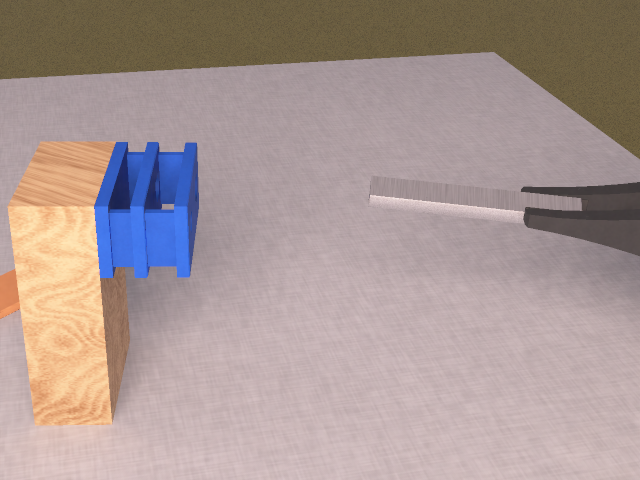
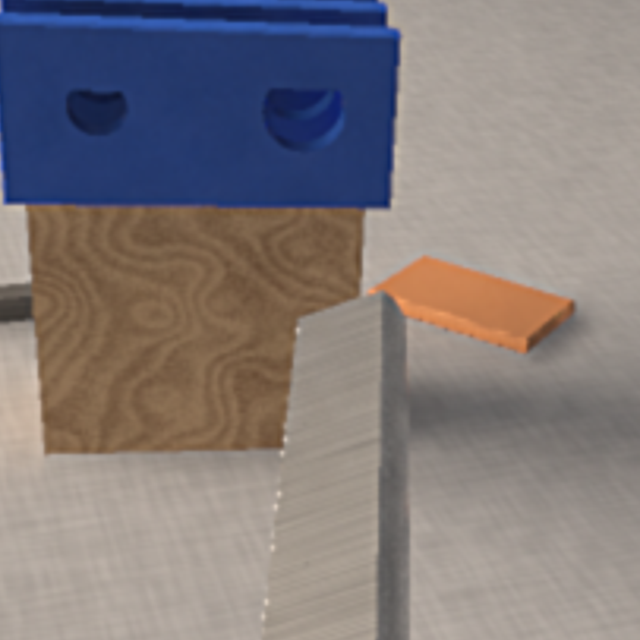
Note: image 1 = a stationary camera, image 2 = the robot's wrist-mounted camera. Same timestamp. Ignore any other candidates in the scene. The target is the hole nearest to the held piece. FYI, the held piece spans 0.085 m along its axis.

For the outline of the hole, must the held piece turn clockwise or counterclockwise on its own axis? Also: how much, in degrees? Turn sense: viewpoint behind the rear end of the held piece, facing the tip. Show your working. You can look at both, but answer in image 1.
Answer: Across its tip, its midline runs from (368, 203) to (370, 179)
Matched to the hole, that would run from (369, 197) to (370, 184)
So it's rolled about 25° counterclockwise
Answer: clockwise, 25°

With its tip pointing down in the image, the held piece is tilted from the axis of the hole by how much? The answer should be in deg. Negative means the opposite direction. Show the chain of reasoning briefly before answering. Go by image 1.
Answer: Tip at (369, 191)
50 mm back along its center line: (493, 204)
If it were straight, that would be at (492, 191)
The difference has a component of 13.2 px down in the image
At about 2.48 px/mm, that's 13.2 / 2.48 = 5.3 mm
Its rear end leans asin(5.3 / 50) = 6° that way, so its tip points up in the image
Answer: -6

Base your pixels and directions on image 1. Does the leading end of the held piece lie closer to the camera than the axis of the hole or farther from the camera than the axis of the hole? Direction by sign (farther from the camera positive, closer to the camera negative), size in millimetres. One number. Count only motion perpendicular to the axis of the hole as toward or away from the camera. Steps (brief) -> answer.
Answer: Image 1: tip at (369, 191), hole at (196, 185)
Image 2: tip at (352, 328), hole at (304, 112)
Let g be the gap along the axis, d the offset away from image 1's camera, and s the offset downward in image 1
s ≈ 2.1 mm
In image 1 it looks 69.4 mm out along the axis: 1.0 g + 0.06 d = 69.4
In image 2 it looks -0.5 mm across the axis (right is positive): 0.78 d - 0.63 s = -0.5
Solving: g = 69.3 mm, d = 1.1 mm
Answer: +1.1

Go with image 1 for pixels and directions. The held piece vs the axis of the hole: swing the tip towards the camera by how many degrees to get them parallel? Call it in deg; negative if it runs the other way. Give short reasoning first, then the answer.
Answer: If it were straight, the held piece would be seen about 96° from end-on
It's seen about 90° from end-on
Its rear end leans 96 - 90 = 6° closer to the camera, so its tip points farther from the camera
Answer: +6
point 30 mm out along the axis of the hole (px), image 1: (271, 185)
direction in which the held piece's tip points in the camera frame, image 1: [-0.99, -0.11, 0.04]
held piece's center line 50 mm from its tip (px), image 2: (337, 615)
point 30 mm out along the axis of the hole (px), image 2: (321, 183)
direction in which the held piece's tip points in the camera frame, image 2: [-0.05, -0.55, 0.83]
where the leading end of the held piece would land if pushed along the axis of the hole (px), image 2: (304, 127)
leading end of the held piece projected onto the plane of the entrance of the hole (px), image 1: (196, 190)
